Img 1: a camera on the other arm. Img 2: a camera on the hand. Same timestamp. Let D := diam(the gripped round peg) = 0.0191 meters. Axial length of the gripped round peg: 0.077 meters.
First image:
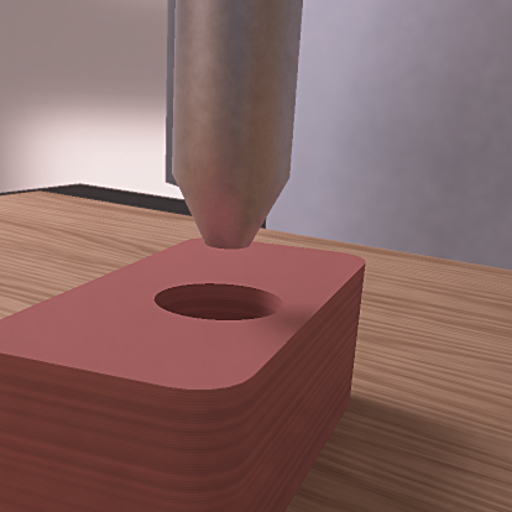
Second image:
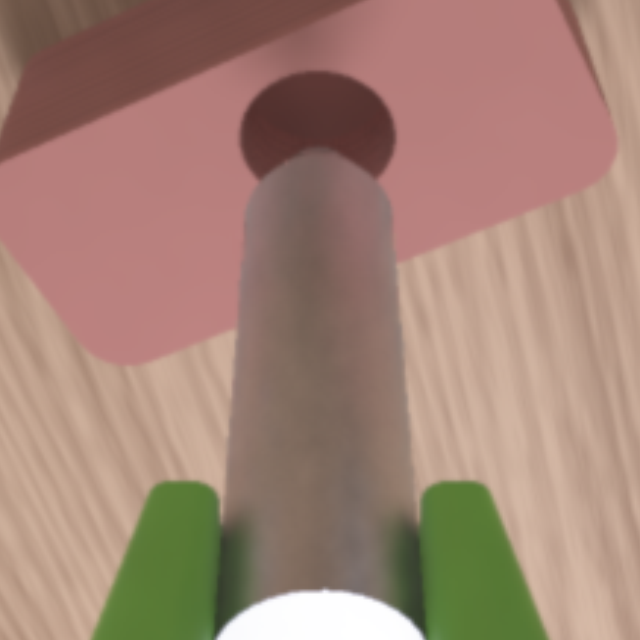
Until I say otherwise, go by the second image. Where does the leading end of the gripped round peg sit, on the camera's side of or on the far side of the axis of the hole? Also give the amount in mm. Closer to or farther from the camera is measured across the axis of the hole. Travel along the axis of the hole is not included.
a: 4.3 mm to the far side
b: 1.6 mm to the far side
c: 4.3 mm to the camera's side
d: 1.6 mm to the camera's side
d

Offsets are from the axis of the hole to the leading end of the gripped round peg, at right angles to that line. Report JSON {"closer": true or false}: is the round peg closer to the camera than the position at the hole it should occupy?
{"closer": true}
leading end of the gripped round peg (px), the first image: [227, 244]
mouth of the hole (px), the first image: [219, 300]
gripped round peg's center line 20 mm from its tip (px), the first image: [233, 119]
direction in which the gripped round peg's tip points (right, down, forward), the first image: [-0.04, 0.93, 0.35]
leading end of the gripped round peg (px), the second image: [318, 169]
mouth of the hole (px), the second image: [317, 138]
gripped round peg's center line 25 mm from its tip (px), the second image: [319, 286]
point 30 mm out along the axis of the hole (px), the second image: [317, 270]
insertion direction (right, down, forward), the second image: [0.00, -0.50, 0.86]
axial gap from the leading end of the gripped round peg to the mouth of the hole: 10.2 mm
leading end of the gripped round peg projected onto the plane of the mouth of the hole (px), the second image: [318, 129]
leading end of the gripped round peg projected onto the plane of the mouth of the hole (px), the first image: [224, 302]
